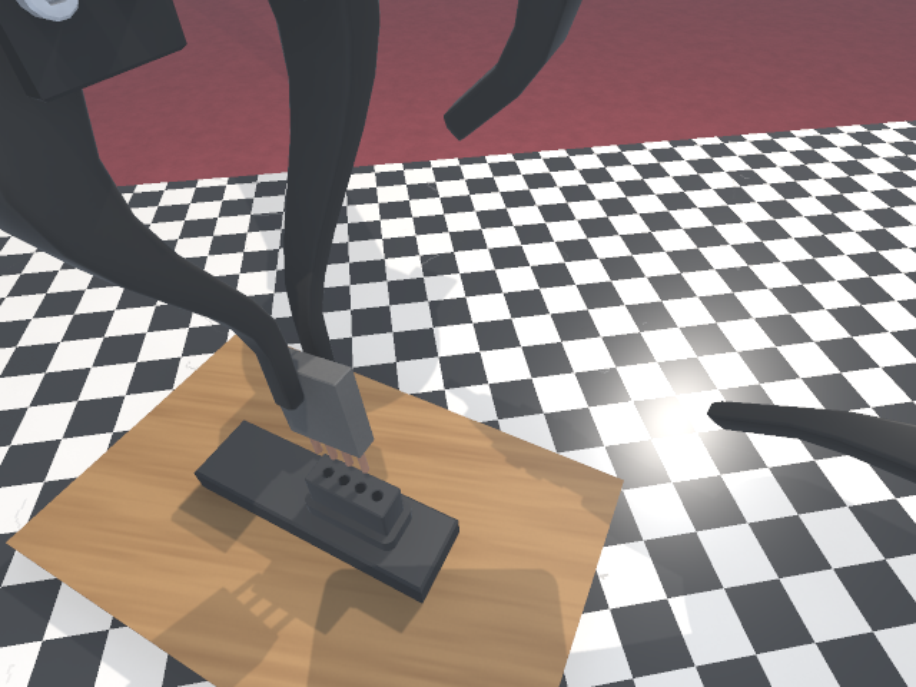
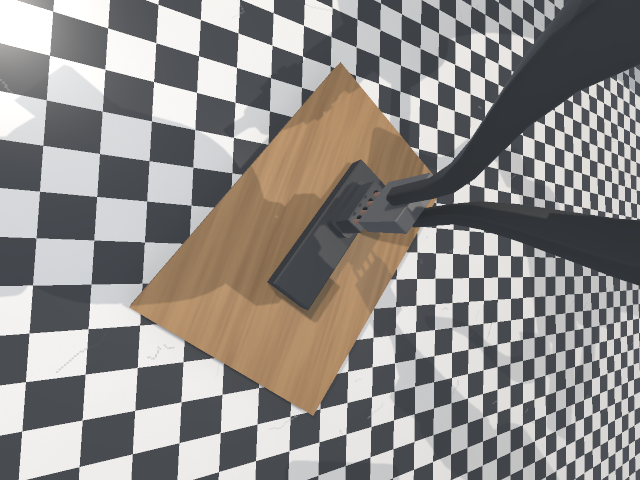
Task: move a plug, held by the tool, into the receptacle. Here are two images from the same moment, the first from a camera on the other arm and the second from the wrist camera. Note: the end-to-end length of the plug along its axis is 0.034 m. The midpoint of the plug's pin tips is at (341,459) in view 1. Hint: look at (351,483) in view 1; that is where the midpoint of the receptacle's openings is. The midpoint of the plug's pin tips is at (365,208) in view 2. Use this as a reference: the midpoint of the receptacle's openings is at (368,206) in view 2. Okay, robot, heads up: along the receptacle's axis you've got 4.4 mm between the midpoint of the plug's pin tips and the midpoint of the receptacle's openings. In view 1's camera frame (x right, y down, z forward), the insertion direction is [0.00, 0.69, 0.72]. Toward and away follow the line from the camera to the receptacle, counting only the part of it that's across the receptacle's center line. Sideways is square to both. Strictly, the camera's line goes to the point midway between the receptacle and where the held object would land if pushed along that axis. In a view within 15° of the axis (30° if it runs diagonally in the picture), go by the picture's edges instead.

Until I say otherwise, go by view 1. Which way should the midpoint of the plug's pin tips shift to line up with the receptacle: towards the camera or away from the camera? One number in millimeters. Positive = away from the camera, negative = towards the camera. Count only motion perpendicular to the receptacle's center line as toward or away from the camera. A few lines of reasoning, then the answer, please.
View 1: tip at (341,459), receptacle at (351,483)
View 2: tip at (365,208), receptacle at (368,206)
Let g be the gap along the axis, d the offset away from view 1's camera, and s the offset to the right in view 1
s ≈ -0.8 mm
In view 1 it looks 6.6 mm out along the axis: 0.52 g + 0.85 d = 6.6
In view 2 it looks -1.3 mm out along the axis: 0.61 g - 0.79 d + 0.03 s = -1.3
Solving: g = 4.4 mm, d = 5.0 mm
So: -5.0
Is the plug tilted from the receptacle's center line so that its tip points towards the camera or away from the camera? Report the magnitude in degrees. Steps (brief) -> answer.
Tip at (341,459)
30 mm back along its center line: (309,377)
If it were straight, that would be at (319,386)
The difference has a component of 11.7 px away from the camera
At about 3.35 px/mm, that's 11.7 / 3.35 = 3.5 mm
Its back end leans asin(3.5 / 30) = 7° that way, so its tip points towards the camera
So: 7° towards
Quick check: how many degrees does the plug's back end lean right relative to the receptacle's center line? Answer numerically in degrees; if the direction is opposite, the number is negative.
-3
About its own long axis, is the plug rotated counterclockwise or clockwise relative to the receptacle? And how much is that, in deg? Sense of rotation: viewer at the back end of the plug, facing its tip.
1° clockwise
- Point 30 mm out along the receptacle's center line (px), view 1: (331,414)
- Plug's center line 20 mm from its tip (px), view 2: (393,205)
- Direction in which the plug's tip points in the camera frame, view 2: [-0.36, -0.05, 0.93]
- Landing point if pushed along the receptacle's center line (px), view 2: (359,209)
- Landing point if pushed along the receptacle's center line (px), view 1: (344,468)
